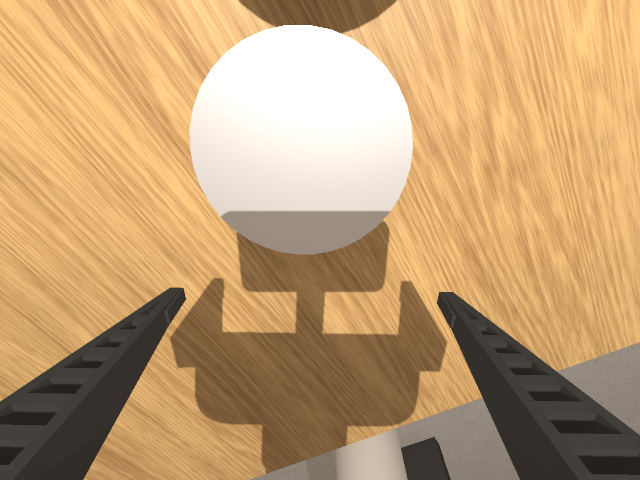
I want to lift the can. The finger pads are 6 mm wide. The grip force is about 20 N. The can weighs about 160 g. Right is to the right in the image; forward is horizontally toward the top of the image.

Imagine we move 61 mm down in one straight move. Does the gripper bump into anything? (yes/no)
yes

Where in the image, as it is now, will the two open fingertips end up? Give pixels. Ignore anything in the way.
(227, 230) and (402, 233)

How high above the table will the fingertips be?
-6 mm

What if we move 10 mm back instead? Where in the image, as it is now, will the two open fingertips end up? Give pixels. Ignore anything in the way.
(189, 314) and (433, 317)

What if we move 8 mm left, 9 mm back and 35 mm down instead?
(200, 266) and (396, 269)

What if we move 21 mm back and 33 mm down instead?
(217, 289) and (410, 291)
